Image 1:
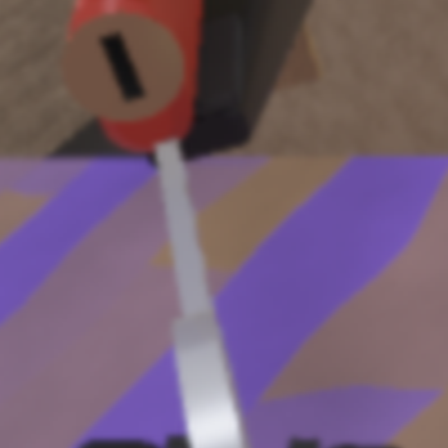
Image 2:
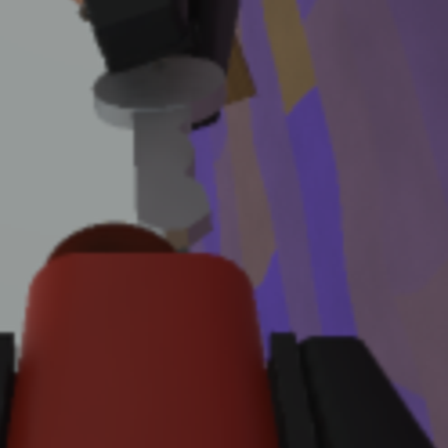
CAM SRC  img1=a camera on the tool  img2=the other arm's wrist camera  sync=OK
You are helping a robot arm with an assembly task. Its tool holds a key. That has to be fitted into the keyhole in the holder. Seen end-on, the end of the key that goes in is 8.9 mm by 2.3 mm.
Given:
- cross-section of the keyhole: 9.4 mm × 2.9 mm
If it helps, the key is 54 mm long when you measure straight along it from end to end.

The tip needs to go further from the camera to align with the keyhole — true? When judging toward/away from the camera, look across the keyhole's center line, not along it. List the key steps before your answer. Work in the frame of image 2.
Image 2: tip at (176, 239), keyhole at (114, 284)
Image 1: tip at (172, 163), keyhole at (122, 67)
Let g be the gap along the axis, d the offset away from image 2's camera, and s the offset to the right in image 2
s ≈ 6.8 mm
In image 2 it looks 4.8 mm out along the axis: 0.67 g - 0.74 d + 0.03 s = 4.8
In image 1 it looks 7.6 mm across the axis (right is positive): 0.88 d + 0.48 s = 7.6
Solving: g = 12.3 mm, d = 4.9 mm
Answer: No
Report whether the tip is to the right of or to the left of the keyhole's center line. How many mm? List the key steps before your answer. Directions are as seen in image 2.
Tip at (176, 239), keyhole at (114, 284)
Gap along the axis ≈ 12.2 mm
Pushed straight in, it lands at (182, 323)
Its miss has a component of 66.3 px to the right
Scale that way ≈ 9.82 px/mm
Offset = 66.3 / 9.82 = 6.8 mm
Answer: 6.8 mm right
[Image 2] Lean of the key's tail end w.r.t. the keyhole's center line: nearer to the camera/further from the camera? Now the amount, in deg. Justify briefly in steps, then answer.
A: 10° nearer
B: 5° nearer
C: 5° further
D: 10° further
Tip at (176, 239)
50 mm back along its center line: (158, 75)
If it were straight, that would be at (163, 25)
The difference has a component of 47.8 px further from the camera
At about 5.38 px/mm, that's 47.8 / 5.38 = 8.9 mm
Its tail end leans asin(8.9 / 50) = 10° that way, so its tip points nearer to the camera
Answer: D
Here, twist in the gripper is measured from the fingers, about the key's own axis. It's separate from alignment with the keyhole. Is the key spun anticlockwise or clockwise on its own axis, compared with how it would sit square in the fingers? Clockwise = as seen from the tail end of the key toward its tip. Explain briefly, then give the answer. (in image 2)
Across its tip, its midline runs from (165, 240) to (188, 237)
Square in the fingers, that would run from (165, 243) to (187, 235)
So it's rolled about 14° anticlockwise
Answer: Anticlockwise
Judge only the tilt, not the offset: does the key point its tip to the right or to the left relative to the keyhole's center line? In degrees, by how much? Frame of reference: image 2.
1° right
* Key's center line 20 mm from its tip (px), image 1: (192, 273)
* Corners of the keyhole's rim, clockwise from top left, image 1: (98, 37), (120, 30), (147, 96), (125, 102)
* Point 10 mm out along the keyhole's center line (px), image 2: (116, 217)
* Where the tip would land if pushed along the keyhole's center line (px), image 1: (178, 103)
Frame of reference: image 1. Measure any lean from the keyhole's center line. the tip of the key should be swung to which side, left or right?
right
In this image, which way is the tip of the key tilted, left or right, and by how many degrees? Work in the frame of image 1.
Left, 9 degrees
